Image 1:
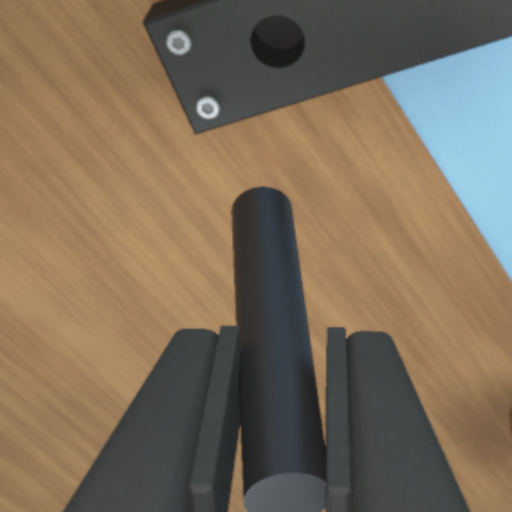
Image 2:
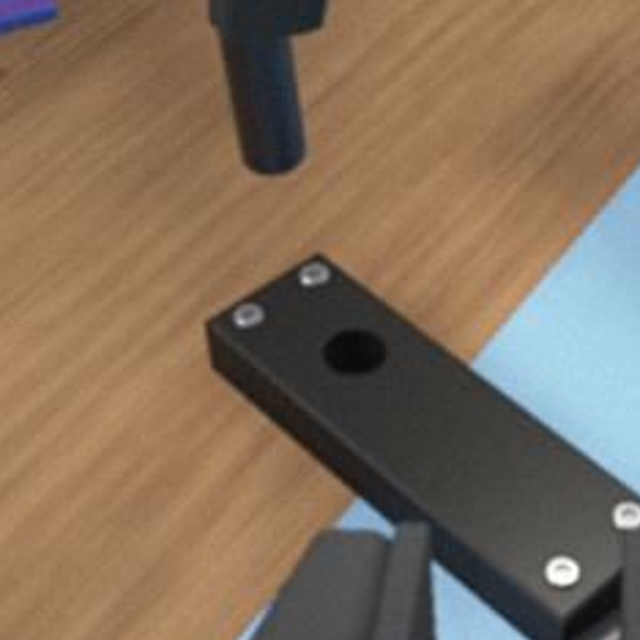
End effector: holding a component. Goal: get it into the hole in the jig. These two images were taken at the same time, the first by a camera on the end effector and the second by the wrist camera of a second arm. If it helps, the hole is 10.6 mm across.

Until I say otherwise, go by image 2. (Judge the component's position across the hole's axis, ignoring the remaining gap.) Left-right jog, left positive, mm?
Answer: -10 mm

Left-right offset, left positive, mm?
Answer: 10 mm

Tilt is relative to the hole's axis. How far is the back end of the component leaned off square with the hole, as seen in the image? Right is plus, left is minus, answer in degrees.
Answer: -3°

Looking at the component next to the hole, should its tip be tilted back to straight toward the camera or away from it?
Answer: Its tip should be tilted back toward the camera.

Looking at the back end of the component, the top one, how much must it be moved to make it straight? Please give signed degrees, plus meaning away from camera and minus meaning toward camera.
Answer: +8°

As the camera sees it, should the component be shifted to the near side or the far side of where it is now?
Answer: the far side

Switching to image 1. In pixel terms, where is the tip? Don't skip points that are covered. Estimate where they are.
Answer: (261, 211)

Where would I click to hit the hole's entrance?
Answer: (277, 42)

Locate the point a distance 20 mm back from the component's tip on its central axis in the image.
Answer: (270, 302)

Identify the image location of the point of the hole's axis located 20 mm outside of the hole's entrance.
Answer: (271, 83)

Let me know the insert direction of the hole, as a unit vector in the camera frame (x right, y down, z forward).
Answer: [0.02, -0.55, 0.84]

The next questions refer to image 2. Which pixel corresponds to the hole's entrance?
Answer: (355, 352)

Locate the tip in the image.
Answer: (273, 151)

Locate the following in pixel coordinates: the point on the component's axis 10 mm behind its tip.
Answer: (265, 100)

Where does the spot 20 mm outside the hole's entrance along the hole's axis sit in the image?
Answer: (349, 261)

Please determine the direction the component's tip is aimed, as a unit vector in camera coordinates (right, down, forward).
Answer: [-0.04, 0.58, 0.81]

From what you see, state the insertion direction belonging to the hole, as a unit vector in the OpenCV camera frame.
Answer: [-0.07, 0.70, 0.71]

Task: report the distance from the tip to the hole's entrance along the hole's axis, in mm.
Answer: 44

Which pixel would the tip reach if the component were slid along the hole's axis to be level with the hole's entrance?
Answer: (294, 370)

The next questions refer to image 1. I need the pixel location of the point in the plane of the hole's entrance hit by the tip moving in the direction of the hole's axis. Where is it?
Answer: (277, 92)
